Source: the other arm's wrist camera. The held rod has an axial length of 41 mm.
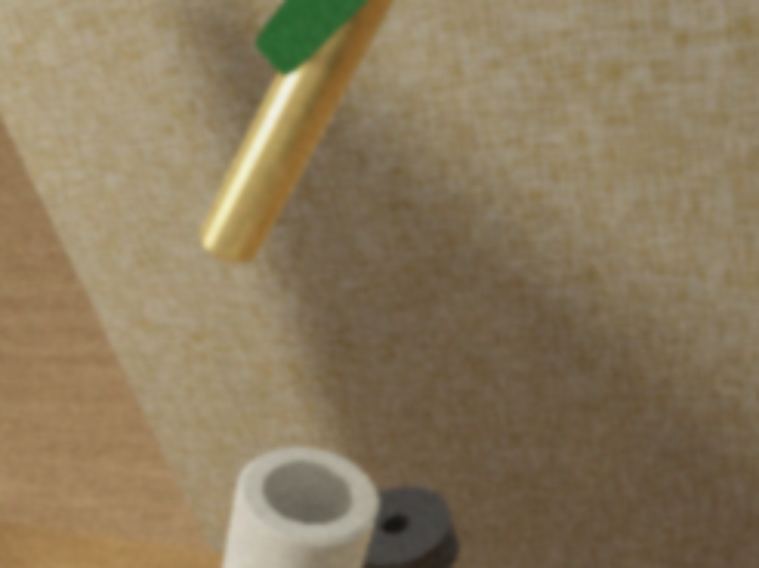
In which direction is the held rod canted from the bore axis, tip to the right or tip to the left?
left

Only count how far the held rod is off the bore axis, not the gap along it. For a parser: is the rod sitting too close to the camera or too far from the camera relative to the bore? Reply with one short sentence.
It is too far from the camera.

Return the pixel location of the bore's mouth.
[308, 492]

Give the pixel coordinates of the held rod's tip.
[225, 248]

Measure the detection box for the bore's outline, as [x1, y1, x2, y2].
[261, 460, 354, 525]

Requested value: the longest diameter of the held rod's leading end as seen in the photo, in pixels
49 px

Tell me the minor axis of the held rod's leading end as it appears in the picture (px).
24 px

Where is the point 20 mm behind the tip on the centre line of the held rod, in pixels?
[320, 65]

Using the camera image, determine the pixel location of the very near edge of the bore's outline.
[304, 524]

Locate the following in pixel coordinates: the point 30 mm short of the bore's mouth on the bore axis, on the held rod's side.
[378, 187]

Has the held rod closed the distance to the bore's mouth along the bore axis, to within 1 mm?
no

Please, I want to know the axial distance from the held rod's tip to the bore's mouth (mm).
6.1 mm

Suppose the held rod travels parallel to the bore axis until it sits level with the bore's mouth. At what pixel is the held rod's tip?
[219, 298]

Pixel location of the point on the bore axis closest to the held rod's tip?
[319, 440]
